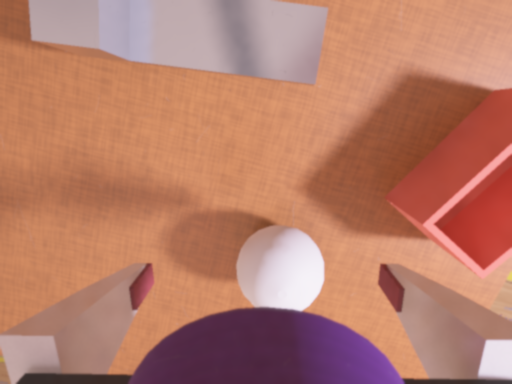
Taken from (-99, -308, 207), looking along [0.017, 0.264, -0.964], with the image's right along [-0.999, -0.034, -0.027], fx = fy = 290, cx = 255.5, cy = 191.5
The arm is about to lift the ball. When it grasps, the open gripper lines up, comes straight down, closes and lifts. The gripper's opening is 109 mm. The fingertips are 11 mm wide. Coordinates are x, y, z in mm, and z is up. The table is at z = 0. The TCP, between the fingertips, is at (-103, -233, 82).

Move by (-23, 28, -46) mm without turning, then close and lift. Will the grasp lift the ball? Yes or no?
Yes
